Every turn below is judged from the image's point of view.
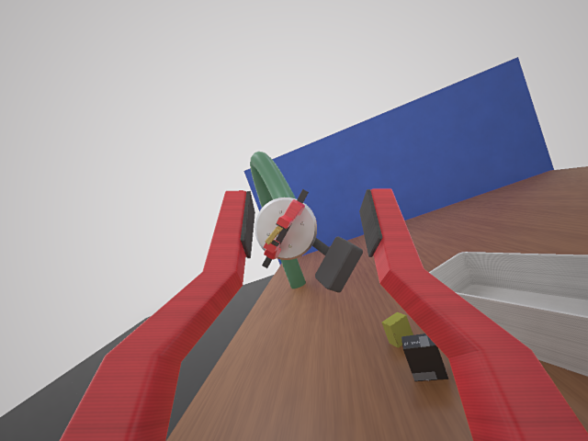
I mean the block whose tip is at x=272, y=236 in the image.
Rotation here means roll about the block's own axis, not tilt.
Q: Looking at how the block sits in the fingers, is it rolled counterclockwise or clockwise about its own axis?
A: clockwise
